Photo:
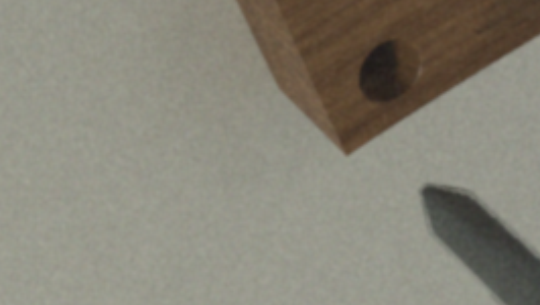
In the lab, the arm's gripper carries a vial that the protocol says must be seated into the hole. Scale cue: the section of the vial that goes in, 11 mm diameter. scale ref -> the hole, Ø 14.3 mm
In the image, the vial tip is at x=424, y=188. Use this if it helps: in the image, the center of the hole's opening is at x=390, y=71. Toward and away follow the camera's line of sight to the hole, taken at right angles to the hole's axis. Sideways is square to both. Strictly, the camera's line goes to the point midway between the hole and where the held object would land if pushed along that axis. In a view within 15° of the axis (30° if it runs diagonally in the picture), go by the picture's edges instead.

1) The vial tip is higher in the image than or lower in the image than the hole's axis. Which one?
Lower

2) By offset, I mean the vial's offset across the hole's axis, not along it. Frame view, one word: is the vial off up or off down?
down
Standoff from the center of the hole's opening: 31.2 mm

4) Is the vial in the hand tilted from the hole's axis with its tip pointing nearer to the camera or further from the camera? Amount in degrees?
0 degrees

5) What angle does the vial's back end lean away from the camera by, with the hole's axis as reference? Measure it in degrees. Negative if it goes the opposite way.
0
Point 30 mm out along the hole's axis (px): x=468, y=134
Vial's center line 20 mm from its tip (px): x=483, y=244
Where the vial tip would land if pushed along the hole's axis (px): x=348, y=118
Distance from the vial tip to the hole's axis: 12.9 mm
